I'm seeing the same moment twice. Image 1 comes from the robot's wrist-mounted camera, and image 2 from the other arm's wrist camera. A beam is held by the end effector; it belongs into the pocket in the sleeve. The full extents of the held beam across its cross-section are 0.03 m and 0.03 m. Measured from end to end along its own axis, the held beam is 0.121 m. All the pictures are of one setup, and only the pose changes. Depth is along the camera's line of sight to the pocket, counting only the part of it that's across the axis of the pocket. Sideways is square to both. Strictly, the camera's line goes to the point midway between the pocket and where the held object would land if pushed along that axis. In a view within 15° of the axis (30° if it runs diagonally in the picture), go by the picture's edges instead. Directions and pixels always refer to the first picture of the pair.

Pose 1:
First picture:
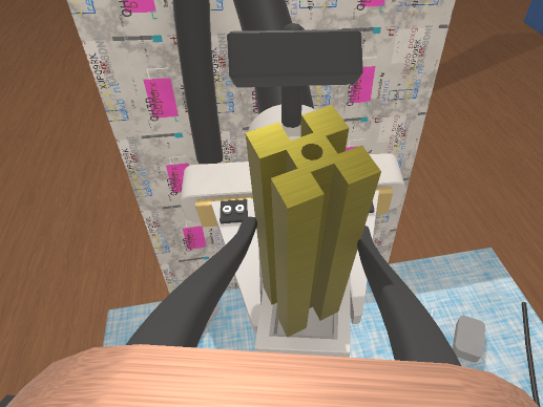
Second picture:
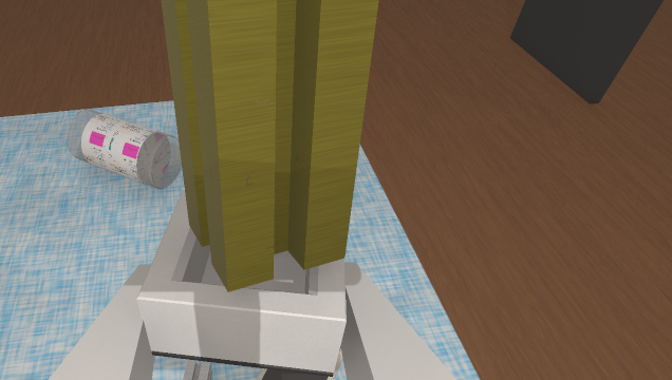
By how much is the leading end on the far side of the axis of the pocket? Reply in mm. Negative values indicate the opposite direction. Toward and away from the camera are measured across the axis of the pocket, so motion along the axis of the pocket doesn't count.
2.8
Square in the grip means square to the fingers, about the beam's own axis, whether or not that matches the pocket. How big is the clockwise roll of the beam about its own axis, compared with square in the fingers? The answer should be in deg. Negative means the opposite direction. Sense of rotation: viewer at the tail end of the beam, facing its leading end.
-30
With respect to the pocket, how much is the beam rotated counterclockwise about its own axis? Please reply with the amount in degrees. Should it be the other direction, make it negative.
30
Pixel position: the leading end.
x=300, y=299
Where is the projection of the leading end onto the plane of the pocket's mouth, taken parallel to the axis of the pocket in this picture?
x=300, y=301
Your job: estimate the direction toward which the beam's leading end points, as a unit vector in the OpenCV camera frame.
[-0.08, 0.56, 0.82]
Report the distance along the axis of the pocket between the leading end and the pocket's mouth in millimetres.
2.1 mm

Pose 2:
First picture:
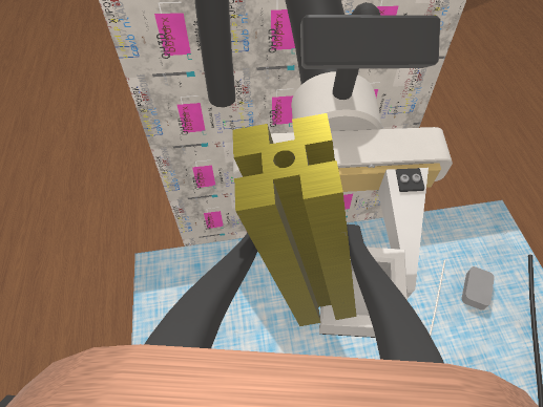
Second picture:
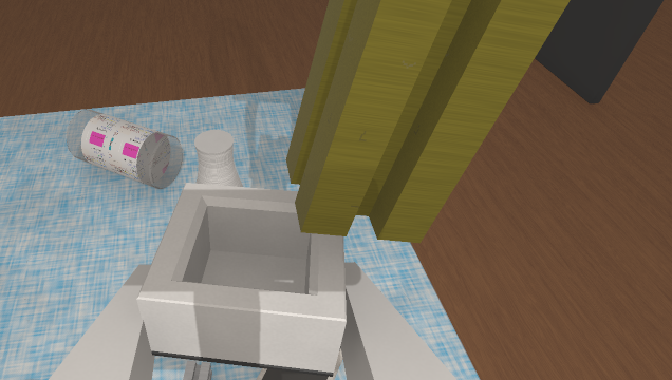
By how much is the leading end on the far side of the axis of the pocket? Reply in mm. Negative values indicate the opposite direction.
-16.7
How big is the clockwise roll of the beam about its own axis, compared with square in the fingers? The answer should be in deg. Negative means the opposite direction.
-11
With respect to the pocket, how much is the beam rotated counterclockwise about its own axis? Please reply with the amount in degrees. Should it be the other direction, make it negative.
11
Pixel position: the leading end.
x=324, y=294
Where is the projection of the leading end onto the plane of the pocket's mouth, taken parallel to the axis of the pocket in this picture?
x=323, y=298
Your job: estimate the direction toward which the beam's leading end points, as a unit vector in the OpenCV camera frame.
[0.09, 0.52, 0.85]
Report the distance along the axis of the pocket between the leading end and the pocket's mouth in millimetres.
8.6 mm

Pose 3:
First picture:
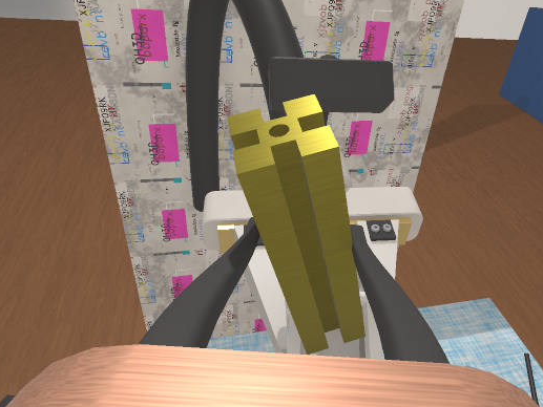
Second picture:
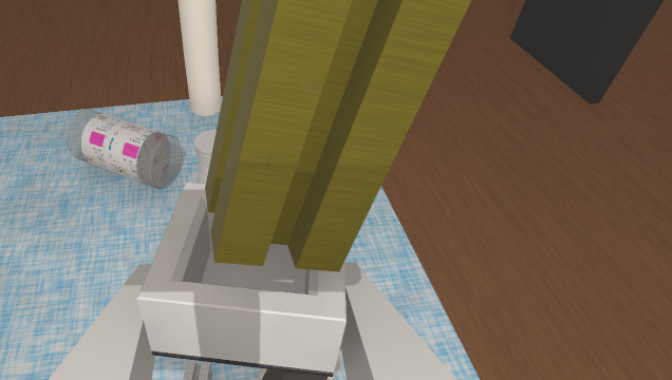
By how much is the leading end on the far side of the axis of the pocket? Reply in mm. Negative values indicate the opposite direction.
0.4
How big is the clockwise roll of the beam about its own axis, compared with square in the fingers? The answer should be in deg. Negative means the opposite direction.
-16
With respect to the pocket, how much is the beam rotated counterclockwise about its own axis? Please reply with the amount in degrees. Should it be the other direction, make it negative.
16
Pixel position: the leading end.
x=328, y=319
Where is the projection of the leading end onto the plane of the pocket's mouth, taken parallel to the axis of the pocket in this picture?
x=327, y=324
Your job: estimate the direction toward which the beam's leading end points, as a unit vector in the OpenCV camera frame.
[0.13, 0.69, 0.71]
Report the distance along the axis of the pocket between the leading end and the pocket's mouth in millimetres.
5.4 mm

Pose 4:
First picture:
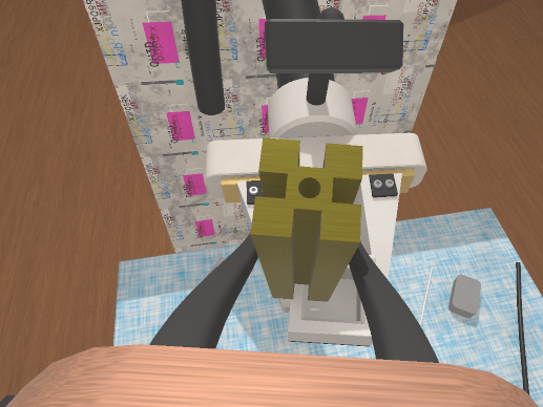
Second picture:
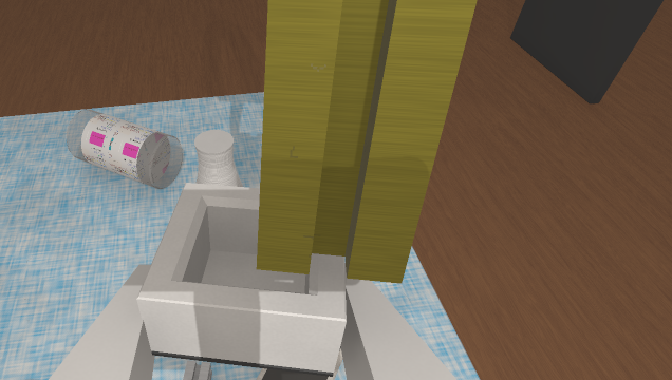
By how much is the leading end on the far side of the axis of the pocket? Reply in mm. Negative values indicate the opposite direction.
4.6
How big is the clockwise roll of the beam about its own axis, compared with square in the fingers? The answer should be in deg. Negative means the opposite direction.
0
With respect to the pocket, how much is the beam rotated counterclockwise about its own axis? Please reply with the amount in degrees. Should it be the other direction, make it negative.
0
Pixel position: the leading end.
x=302, y=272
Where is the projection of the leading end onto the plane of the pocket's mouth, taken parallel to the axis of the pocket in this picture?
x=302, y=277
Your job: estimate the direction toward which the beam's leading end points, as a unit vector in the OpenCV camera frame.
[-0.07, 0.37, 0.93]
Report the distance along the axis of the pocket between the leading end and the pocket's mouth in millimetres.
7.8 mm

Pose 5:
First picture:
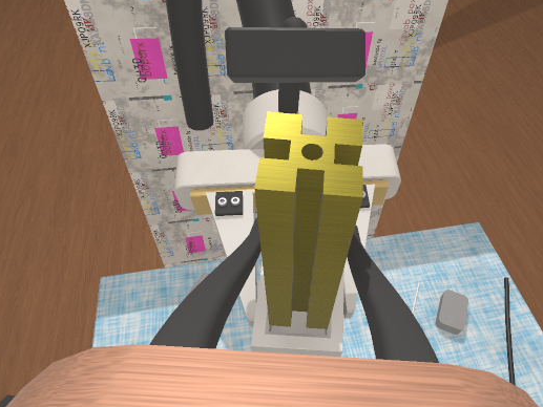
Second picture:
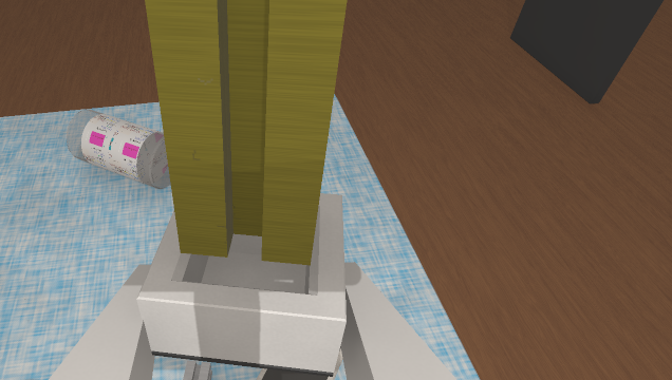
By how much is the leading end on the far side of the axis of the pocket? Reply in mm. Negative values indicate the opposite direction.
0.0
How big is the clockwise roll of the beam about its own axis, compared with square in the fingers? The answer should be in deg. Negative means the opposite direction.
0
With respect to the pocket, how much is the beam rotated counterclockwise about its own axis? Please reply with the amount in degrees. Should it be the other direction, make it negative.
0
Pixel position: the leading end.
x=300, y=299
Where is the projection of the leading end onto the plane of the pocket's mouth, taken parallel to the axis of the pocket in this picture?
x=300, y=304
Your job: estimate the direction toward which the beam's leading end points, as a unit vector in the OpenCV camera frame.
[-0.08, 0.56, 0.82]
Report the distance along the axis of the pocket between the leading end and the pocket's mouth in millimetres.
7.0 mm
